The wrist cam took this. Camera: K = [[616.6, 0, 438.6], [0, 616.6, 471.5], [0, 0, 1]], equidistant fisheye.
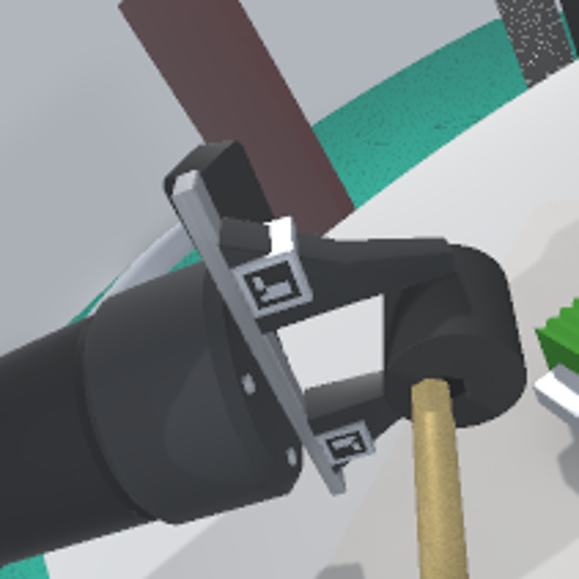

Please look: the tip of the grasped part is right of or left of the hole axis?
left
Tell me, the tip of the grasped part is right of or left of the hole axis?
left
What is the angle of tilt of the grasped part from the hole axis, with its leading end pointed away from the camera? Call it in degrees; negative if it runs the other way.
-2
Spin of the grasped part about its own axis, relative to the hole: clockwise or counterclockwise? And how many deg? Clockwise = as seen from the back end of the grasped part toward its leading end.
Hard to tell from this view: probably between 15° clockwise and 14° counterclockwise. A closer look or another angle would help.
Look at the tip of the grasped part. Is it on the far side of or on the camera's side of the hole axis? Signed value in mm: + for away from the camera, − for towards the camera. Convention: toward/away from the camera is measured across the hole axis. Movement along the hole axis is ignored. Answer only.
-21.2
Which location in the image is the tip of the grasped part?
(431, 388)
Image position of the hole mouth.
(448, 391)
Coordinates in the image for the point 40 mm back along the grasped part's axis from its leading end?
(442, 549)
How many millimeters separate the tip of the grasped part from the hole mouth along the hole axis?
16.7 mm
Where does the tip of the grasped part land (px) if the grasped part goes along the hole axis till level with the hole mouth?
(427, 337)
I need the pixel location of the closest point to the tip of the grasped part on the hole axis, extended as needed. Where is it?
(453, 440)
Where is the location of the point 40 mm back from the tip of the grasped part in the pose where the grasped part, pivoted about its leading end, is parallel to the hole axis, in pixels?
(441, 546)
